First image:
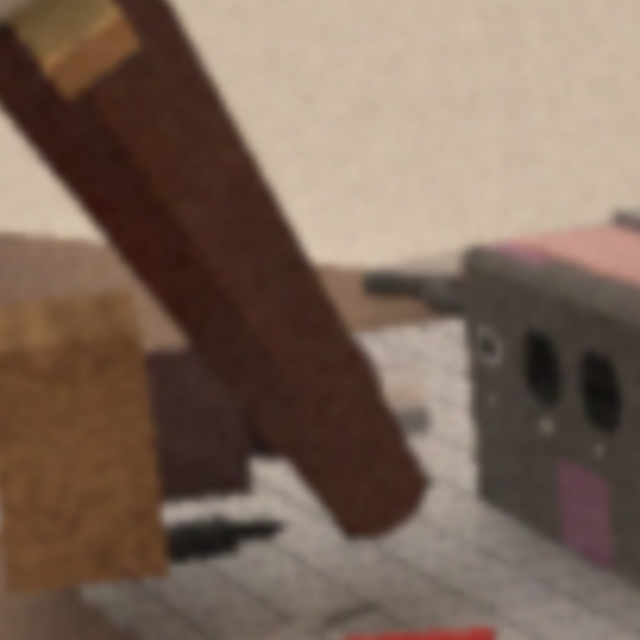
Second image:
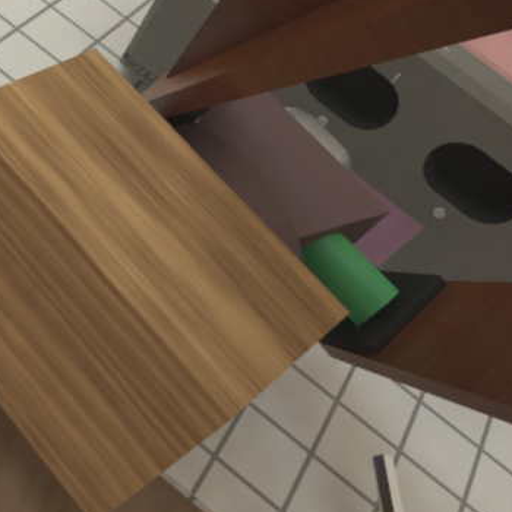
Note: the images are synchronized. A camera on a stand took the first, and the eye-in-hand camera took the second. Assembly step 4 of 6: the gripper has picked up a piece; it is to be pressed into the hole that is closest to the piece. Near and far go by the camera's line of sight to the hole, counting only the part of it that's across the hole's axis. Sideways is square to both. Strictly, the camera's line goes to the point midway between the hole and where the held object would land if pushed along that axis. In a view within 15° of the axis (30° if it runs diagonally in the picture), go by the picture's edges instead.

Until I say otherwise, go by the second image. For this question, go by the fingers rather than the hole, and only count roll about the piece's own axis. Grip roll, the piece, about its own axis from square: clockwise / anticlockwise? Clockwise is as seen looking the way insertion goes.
Anticlockwise
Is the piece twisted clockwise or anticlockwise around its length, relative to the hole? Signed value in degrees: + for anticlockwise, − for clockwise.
-0.2
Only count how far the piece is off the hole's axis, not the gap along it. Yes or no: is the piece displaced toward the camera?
No
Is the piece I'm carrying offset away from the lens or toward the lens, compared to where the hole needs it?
It's offset away from the lens.
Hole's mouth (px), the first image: (541, 367)
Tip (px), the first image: (422, 396)
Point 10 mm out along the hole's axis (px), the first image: (480, 376)
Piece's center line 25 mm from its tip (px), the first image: (259, 415)
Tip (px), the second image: (309, 149)
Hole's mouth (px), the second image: (350, 89)
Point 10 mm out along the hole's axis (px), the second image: (330, 113)
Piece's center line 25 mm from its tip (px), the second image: (222, 205)
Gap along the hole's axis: 20 mm
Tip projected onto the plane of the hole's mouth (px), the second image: (349, 100)
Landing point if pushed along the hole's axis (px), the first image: (544, 380)
